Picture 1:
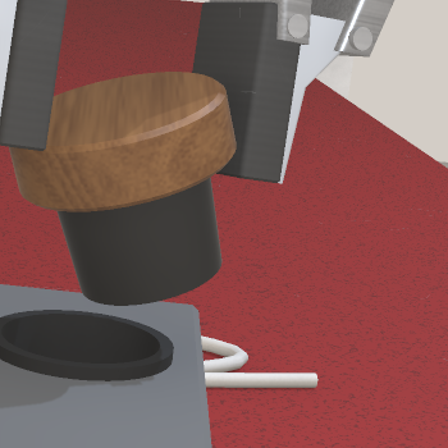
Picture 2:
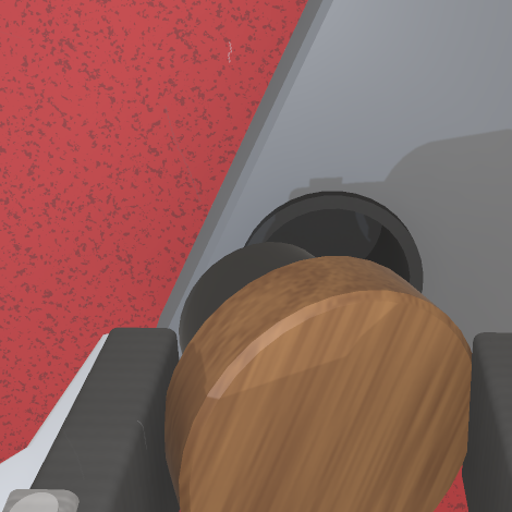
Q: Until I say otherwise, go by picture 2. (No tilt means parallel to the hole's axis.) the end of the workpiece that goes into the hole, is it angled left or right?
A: left
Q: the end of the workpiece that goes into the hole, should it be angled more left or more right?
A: right
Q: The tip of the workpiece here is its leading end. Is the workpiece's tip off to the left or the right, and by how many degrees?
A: The left, 20°
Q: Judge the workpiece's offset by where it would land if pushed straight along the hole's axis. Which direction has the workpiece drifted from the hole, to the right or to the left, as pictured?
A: It has drifted to the left.
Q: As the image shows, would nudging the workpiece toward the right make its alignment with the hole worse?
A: No
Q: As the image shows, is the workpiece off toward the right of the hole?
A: No
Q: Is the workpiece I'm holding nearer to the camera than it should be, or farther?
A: It's nearer than it should be.
